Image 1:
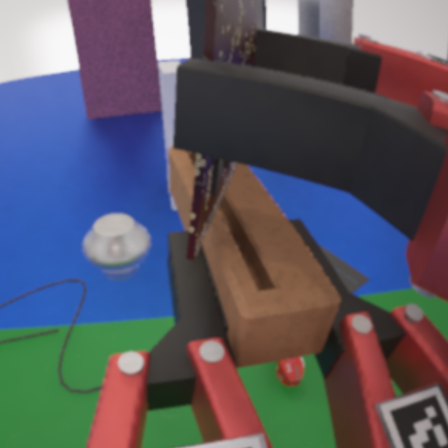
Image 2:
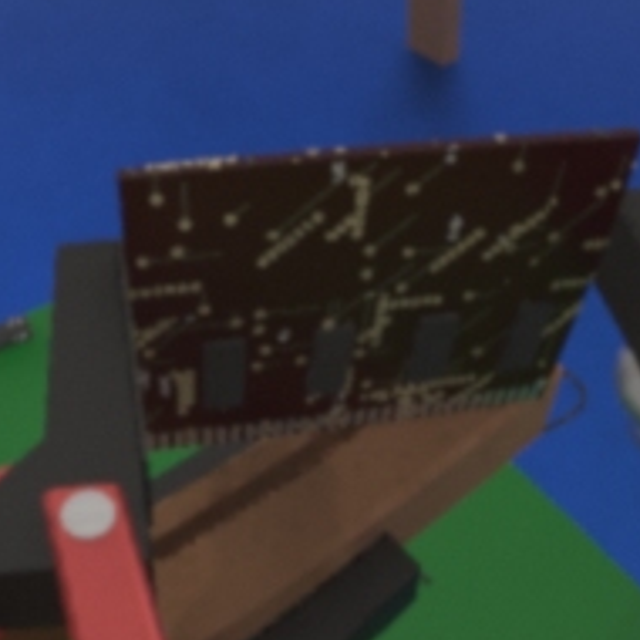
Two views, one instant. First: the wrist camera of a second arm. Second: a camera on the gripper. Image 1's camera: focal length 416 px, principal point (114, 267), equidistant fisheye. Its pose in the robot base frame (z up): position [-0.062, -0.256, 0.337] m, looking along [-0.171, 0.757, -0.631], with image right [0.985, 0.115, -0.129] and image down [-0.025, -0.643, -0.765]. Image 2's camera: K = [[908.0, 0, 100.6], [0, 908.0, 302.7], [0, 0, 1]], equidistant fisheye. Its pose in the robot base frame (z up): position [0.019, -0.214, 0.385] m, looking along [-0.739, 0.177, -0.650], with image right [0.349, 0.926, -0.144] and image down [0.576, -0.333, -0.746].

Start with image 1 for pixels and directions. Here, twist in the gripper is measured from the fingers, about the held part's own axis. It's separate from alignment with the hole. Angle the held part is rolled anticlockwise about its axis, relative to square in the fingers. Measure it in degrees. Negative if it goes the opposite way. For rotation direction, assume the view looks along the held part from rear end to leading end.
0
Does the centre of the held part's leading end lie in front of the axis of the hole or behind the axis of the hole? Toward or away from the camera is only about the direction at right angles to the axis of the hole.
Behind
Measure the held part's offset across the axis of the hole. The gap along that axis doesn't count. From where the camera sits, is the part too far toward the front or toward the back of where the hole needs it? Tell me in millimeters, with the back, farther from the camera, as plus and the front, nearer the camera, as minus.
+3.2 mm
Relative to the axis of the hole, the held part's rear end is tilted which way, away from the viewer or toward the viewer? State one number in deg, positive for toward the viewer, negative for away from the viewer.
-1
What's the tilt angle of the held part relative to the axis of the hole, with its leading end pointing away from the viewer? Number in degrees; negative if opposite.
-1
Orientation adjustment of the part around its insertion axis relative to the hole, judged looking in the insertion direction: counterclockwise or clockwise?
counterclockwise
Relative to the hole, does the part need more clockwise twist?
No.
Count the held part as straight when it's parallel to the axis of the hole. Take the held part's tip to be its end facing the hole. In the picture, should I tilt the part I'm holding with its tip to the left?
No
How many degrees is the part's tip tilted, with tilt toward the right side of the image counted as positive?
-4°
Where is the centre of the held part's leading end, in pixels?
(222, 191)
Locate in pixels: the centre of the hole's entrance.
(222, 202)
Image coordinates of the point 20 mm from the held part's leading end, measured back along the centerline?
(231, 115)
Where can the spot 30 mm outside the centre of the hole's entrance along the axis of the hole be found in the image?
(226, 83)
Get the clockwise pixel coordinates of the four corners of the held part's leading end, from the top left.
(238, 149), (243, 150), (195, 258), (187, 256)
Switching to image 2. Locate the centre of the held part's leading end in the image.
(352, 422)
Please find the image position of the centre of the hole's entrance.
(332, 436)
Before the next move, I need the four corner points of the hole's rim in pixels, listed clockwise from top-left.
(144, 542), (467, 330), (483, 342), (159, 560)
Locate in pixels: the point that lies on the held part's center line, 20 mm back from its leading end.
(371, 331)
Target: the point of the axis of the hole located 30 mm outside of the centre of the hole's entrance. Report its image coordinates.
(345, 281)
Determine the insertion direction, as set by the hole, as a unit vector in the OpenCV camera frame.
[0.13, 0.73, 0.67]
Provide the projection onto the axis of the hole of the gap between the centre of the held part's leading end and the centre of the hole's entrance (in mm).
1.3
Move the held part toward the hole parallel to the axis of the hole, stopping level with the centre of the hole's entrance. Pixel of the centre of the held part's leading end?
(351, 428)
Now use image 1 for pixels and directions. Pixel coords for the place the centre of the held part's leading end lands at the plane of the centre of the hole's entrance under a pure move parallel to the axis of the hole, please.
(221, 195)
